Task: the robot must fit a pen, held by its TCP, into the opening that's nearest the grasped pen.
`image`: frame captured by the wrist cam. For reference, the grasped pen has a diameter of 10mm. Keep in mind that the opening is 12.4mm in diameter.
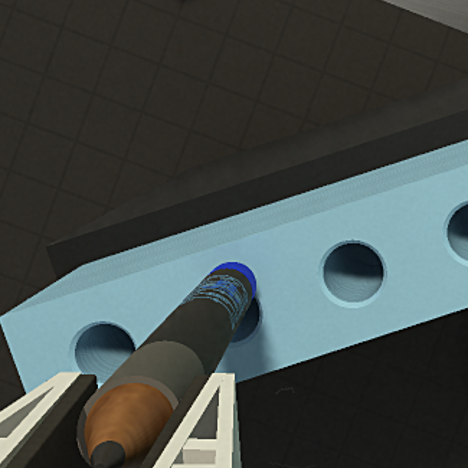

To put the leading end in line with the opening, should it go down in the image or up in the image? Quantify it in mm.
Down, 6.2 mm

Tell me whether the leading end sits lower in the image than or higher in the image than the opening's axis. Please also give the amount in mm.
Higher, 6.2 mm

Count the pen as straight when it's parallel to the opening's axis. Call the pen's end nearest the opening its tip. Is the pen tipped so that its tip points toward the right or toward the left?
Its tip points toward the left.

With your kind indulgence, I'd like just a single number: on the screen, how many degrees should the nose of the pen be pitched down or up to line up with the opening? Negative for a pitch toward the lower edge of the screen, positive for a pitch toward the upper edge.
+10.0°

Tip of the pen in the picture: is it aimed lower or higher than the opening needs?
lower

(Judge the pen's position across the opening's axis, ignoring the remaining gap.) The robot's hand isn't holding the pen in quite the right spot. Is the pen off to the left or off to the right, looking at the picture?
It's off to the right.

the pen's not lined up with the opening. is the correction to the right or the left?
to the left

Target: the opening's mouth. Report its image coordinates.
[227, 314]

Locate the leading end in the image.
[231, 286]

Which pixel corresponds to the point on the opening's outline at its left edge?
[197, 314]

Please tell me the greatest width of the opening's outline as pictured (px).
61 px

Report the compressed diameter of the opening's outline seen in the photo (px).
59 px

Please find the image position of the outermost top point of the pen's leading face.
[231, 266]

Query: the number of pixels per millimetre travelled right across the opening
5.0

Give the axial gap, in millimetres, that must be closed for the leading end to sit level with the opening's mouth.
1.2 mm

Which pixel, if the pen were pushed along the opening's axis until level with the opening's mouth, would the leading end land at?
[233, 284]

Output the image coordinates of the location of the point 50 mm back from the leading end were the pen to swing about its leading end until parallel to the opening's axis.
[117, 401]

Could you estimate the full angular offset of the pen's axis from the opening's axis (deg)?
16.0 degrees
